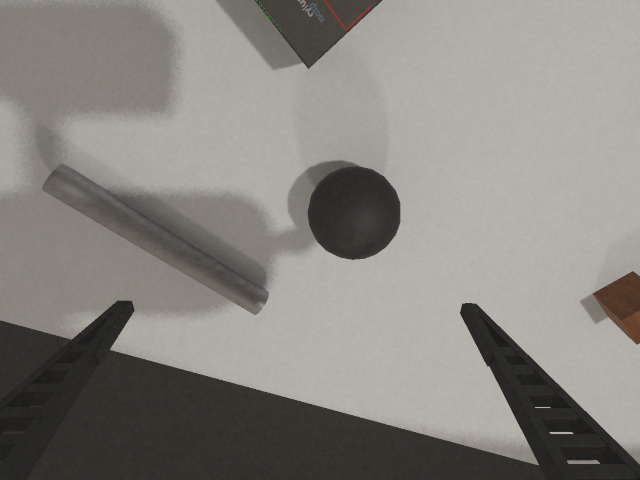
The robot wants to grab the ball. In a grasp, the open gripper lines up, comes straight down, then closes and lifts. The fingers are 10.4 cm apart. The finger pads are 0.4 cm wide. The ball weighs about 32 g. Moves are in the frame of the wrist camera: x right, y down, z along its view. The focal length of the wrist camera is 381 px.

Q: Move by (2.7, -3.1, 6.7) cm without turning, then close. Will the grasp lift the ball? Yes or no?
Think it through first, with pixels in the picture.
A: Open fingertips: (255, 218) and (465, 221)
Their height above the table: 2.8 cm
Way in: clear.
The fingers overlap it by 1.9 cm from their tips.
Width at the pads: 4.4 cm
Once gripped, the pads press on it about 10° from head-on.
Weight: about 32 g
Center of mass: (353, 213), 0.1 cm horizontally from the middle of where it's gripped
The pads can hold that.
Answer: Yes

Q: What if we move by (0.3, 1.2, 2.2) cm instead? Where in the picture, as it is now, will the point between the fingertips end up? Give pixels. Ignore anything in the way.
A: (310, 328)

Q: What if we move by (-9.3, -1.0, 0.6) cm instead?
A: (21, 273)

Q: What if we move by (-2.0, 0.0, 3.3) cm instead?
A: (254, 292)

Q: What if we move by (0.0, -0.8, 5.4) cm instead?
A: (305, 268)

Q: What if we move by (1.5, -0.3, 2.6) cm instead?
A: (340, 286)

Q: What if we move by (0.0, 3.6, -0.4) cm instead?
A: (298, 426)

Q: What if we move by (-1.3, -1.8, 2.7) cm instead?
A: (269, 248)

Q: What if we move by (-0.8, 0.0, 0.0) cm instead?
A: (275, 306)
